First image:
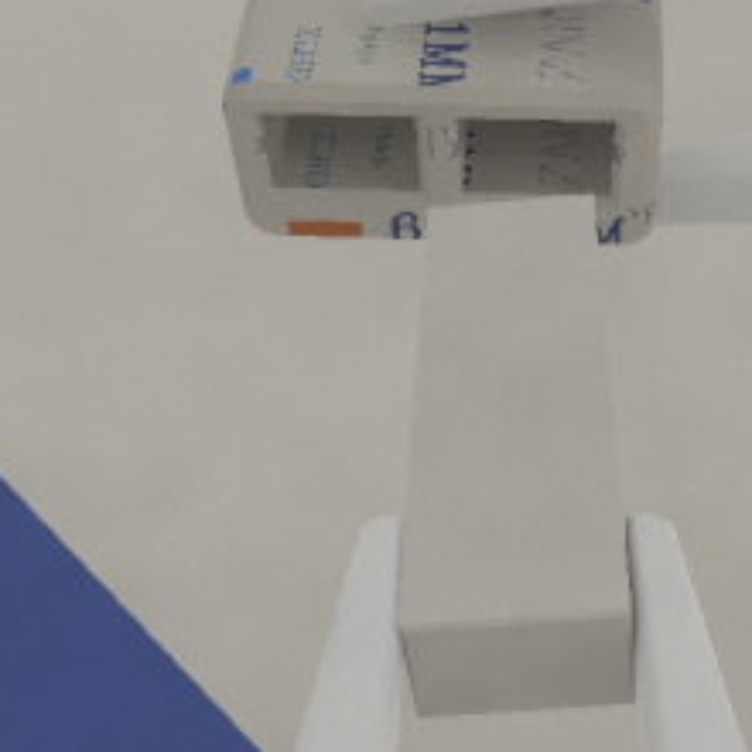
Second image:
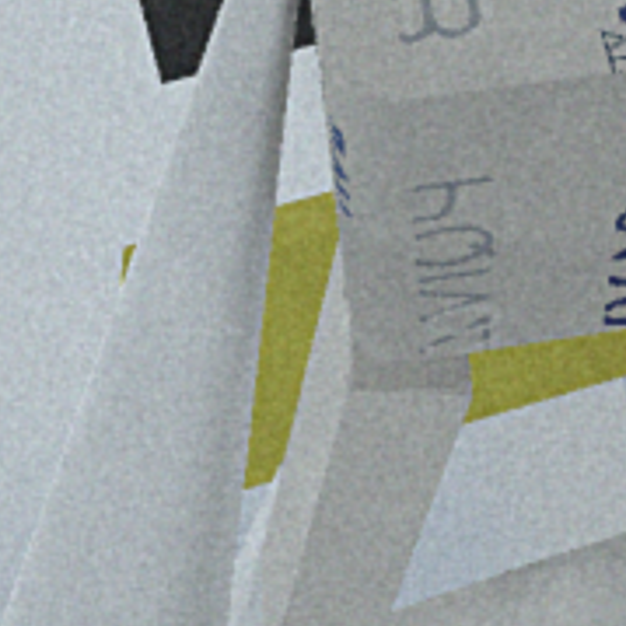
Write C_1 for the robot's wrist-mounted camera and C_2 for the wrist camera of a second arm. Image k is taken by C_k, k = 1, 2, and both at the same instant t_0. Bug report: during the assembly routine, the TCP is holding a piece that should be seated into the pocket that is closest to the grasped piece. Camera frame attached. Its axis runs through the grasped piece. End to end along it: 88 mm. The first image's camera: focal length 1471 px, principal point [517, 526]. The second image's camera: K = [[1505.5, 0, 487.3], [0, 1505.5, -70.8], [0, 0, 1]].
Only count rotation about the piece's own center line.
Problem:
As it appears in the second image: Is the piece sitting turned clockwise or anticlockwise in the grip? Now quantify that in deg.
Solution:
5° clockwise
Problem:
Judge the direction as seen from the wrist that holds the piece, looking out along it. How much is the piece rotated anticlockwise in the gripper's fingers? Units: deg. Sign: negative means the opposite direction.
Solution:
+5
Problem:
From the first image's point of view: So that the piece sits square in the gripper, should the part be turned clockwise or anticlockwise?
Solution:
Clockwise
